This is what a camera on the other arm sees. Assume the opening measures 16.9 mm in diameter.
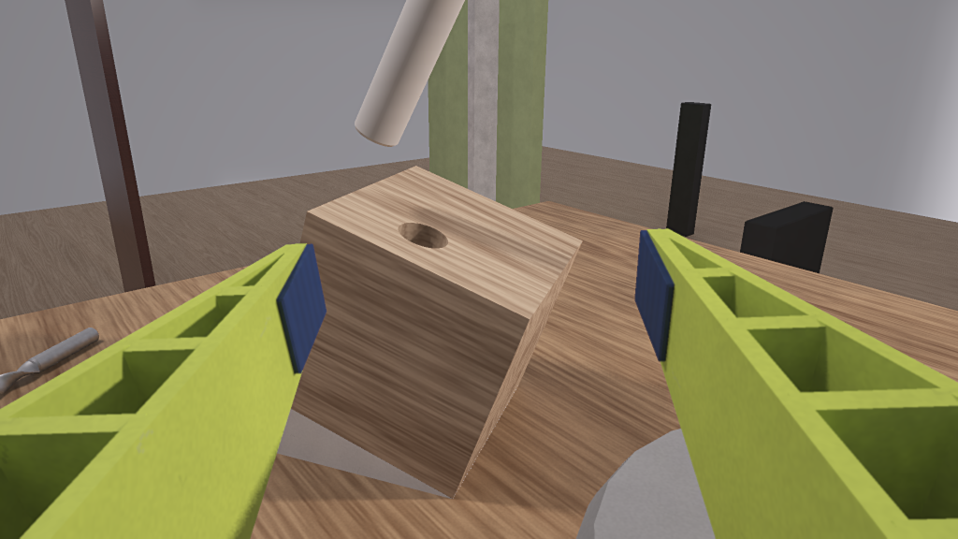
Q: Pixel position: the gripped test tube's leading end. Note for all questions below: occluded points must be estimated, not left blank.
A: [375, 135]
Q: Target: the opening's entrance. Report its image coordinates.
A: [423, 235]
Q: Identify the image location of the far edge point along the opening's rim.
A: [425, 224]
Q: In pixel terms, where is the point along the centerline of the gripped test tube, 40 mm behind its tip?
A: [426, 21]
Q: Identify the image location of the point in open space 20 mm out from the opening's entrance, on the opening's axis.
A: [441, 179]
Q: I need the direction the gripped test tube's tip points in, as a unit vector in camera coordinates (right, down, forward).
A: [-0.46, 0.78, 0.43]
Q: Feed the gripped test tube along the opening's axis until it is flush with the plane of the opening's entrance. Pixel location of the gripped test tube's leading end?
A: [360, 193]
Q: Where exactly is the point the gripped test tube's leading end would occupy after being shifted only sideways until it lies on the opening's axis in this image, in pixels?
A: [442, 175]
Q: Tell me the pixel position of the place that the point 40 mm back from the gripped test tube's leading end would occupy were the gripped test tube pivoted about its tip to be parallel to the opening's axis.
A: [407, 12]
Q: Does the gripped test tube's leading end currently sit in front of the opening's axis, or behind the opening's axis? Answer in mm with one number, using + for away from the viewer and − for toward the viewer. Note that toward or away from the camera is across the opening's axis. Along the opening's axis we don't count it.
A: 19.3
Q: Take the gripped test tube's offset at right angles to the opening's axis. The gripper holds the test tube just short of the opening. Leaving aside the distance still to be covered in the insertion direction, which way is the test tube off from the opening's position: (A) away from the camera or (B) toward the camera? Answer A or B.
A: A
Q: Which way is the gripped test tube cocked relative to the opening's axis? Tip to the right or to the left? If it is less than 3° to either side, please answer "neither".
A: left
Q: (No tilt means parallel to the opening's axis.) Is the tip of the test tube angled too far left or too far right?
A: Too far left
